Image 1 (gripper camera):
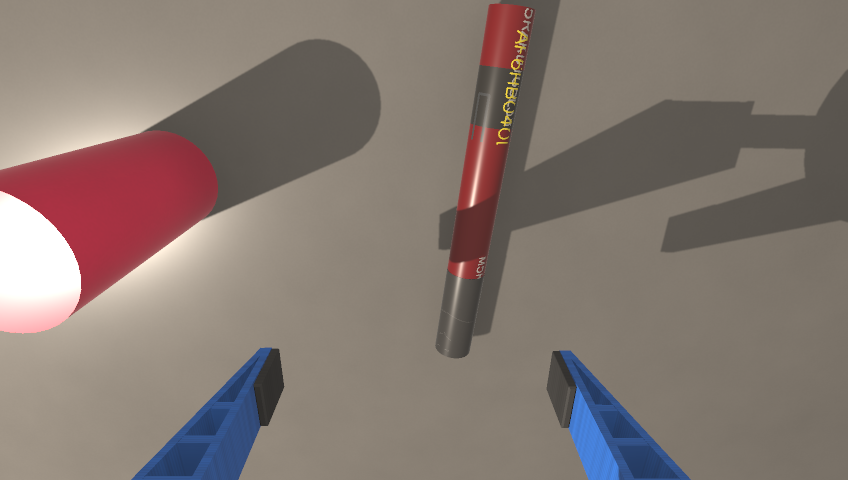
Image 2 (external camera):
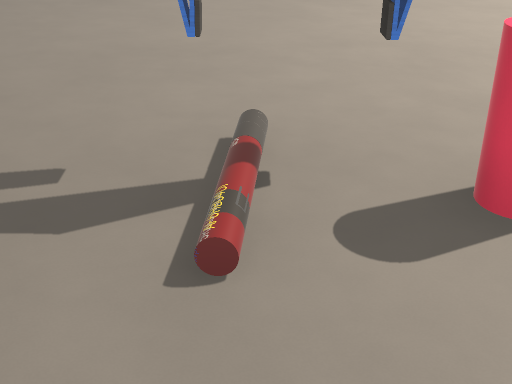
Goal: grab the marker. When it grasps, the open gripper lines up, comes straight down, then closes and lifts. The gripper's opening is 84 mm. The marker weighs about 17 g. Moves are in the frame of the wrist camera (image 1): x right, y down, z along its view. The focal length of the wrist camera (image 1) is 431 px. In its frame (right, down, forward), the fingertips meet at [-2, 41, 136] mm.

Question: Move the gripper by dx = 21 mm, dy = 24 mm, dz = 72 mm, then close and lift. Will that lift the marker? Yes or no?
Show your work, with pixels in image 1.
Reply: Open fingertips: [375, 373] and [549, 375]
Their height above the table: 7 mm
Way in: clear.
Between the pads: nothing. They close 9 mm to the side of it.
Answer: No

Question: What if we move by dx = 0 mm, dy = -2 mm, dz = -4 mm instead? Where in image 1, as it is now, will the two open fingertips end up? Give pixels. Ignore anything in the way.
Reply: [277, 365] and [552, 367]

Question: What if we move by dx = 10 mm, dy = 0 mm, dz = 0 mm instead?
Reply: [313, 367] and [580, 369]
